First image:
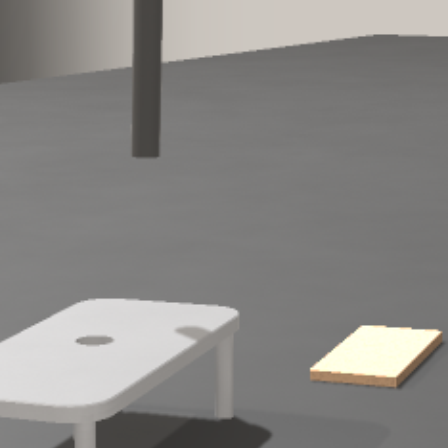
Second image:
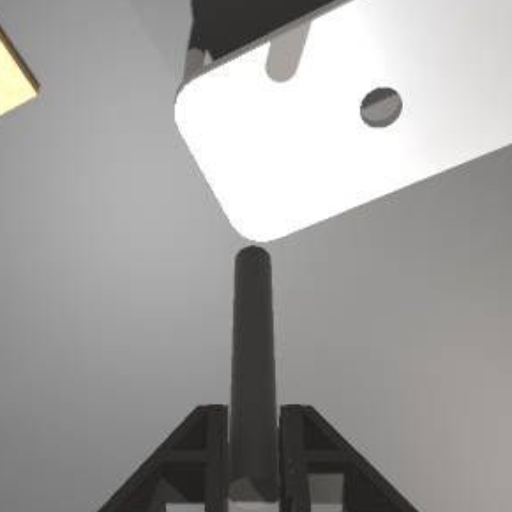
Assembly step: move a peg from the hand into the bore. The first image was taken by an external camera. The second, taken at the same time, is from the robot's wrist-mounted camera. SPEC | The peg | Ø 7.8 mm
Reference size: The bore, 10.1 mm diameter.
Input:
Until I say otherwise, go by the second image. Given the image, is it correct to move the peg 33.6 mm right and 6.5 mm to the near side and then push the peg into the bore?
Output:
No. Tilt the peg's tail end 2° to the far side, pivoting on its tip. Then make that move, and guide it straight in.
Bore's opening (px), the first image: [94, 340]
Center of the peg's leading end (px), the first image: [145, 155]
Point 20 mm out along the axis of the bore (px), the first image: [92, 264]
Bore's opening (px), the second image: [381, 108]
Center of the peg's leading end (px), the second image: [252, 261]
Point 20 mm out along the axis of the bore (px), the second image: [394, 147]
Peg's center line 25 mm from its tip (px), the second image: [253, 335]
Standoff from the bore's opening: 43.0 mm
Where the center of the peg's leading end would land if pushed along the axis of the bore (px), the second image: [250, 162]
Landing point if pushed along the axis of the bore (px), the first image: [149, 311]
